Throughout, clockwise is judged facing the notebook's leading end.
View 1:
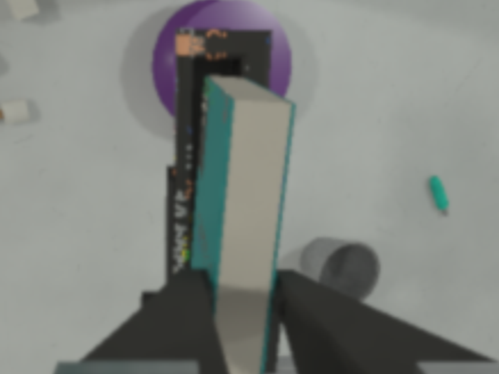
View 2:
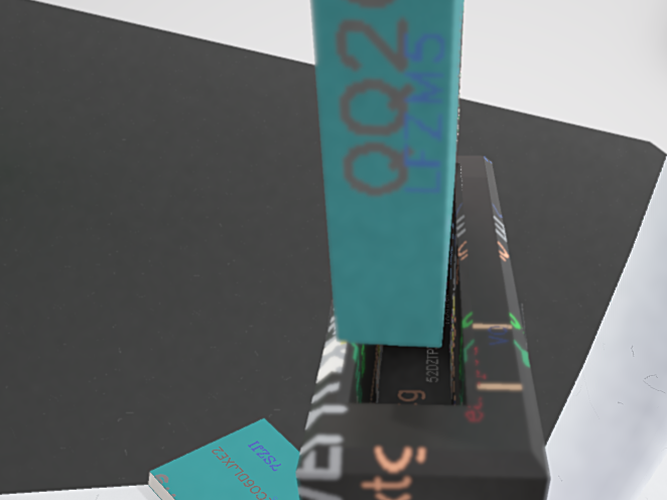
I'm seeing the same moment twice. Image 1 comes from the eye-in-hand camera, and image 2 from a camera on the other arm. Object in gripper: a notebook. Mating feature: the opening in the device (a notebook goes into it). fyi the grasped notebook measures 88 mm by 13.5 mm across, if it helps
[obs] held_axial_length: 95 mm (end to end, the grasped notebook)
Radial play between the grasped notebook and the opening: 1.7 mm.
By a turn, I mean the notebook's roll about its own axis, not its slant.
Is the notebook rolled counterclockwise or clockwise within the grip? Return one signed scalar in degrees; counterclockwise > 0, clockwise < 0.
+3.0
